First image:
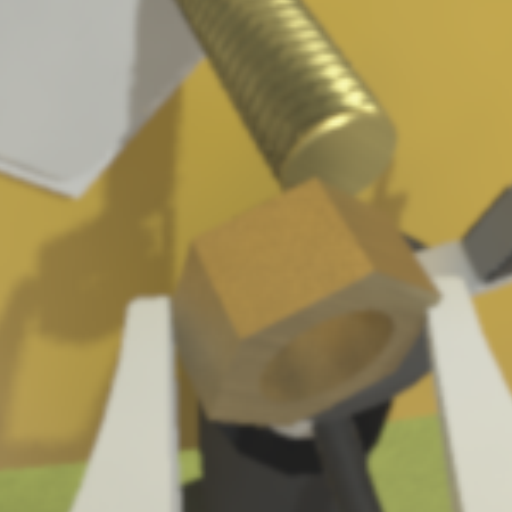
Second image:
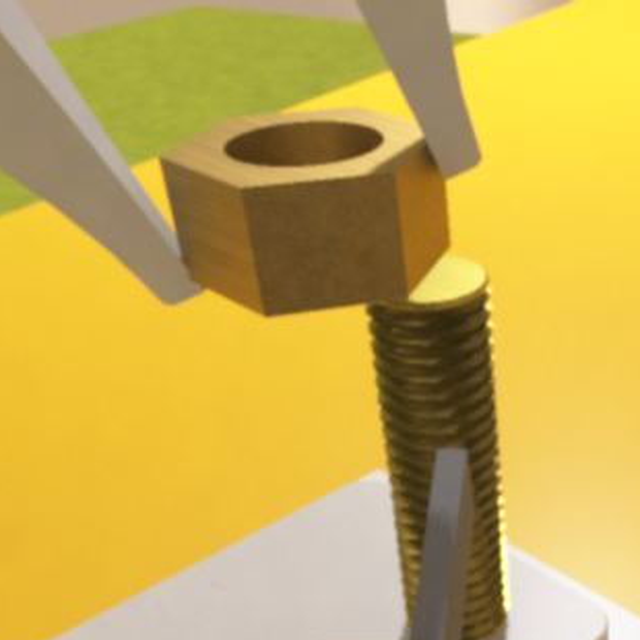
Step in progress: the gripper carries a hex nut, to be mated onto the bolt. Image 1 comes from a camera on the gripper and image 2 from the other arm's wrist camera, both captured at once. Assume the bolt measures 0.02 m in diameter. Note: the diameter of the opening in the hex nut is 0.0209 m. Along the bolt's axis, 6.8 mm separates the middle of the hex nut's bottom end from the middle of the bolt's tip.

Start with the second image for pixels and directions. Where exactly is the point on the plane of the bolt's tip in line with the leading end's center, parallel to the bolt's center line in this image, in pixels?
[330, 308]
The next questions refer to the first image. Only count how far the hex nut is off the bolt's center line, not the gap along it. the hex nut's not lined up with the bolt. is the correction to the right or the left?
to the right
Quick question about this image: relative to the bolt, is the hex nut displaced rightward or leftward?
It's displaced leftward.
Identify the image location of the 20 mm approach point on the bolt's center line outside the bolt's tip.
[409, 263]
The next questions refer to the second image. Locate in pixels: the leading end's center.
[323, 263]
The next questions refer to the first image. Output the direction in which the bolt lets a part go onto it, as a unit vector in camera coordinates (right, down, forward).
[-0.49, -0.71, 0.51]
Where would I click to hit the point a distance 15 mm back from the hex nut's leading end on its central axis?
[321, 346]
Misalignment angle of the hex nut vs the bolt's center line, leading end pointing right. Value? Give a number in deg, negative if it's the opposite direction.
0
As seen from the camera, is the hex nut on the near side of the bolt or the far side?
far
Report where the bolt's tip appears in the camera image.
[342, 163]
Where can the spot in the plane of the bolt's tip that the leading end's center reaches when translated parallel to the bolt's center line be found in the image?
[258, 233]
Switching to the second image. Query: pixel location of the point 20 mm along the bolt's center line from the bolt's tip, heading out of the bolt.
[414, 146]
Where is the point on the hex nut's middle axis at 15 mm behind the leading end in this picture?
[307, 157]
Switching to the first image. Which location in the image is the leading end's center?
[276, 266]
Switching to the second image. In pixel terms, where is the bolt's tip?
[426, 277]
